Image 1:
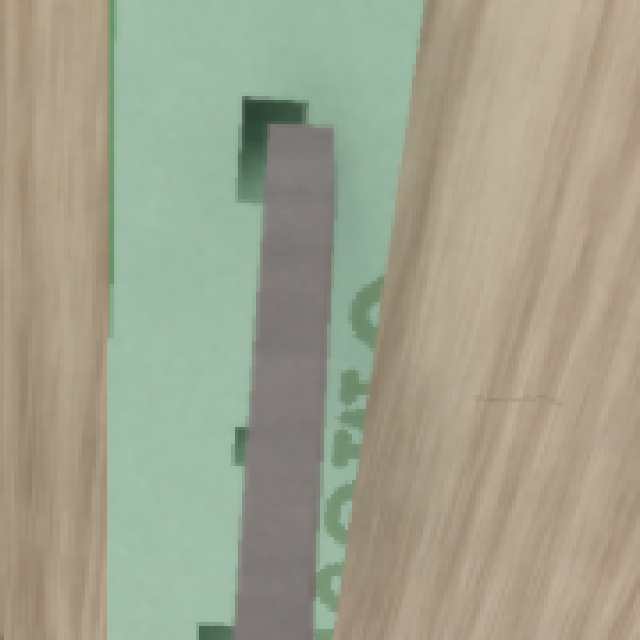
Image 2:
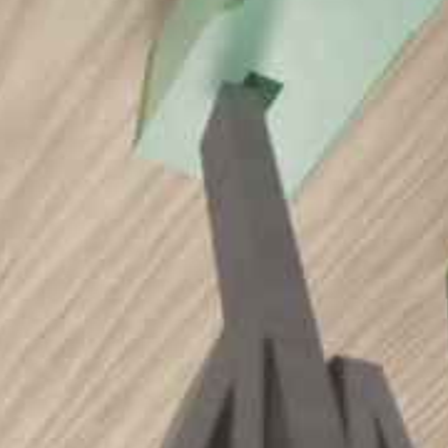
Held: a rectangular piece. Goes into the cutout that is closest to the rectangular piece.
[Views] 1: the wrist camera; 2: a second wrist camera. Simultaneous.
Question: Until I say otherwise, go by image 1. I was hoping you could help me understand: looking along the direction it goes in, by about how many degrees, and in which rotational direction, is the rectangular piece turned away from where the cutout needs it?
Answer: 6° counterclockwise
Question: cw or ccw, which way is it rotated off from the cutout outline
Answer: ccw
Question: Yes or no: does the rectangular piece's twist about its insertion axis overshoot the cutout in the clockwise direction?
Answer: No
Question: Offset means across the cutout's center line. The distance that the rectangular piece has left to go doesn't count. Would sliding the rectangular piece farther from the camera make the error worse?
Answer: No
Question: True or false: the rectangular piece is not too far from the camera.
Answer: True
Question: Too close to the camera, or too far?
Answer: Too close.
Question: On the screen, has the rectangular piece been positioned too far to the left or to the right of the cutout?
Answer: It has been positioned too far to the right.
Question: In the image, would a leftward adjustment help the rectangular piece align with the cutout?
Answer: Yes
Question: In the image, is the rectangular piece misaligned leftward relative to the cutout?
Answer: No
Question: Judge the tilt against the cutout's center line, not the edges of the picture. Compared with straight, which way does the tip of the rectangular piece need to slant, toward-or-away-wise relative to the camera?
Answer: Away from the camera
